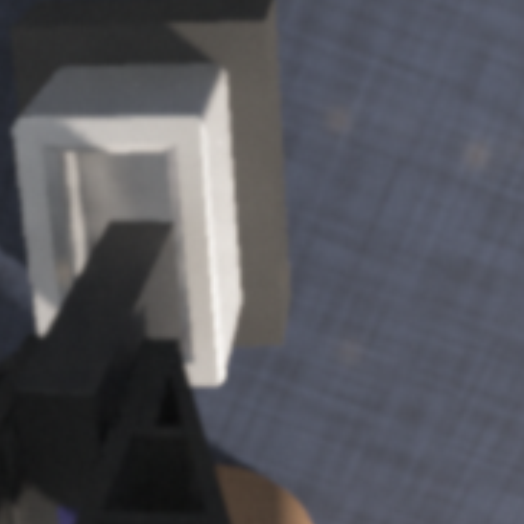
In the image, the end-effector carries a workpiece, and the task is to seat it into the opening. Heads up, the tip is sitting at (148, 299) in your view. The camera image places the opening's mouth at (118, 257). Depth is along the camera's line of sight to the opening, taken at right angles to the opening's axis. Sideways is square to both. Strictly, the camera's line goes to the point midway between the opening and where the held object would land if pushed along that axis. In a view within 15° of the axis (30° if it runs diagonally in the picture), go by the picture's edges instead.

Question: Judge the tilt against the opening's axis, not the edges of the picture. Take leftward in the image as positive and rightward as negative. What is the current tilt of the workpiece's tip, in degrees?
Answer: -2°
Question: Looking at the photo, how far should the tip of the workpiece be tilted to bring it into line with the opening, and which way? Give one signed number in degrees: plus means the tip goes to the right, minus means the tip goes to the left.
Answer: -2°
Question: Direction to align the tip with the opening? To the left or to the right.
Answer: Left
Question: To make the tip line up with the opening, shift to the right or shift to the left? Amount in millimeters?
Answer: Left, 7 mm
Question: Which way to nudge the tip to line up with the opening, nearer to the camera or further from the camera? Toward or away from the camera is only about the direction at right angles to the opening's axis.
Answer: Nearer
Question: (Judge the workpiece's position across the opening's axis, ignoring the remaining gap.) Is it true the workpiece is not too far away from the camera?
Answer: No
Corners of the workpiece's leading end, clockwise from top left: (110, 219), (175, 220), (184, 375), (122, 373)
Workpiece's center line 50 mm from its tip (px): (75, 460)
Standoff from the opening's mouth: 5 mm
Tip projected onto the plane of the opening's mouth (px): (152, 286)
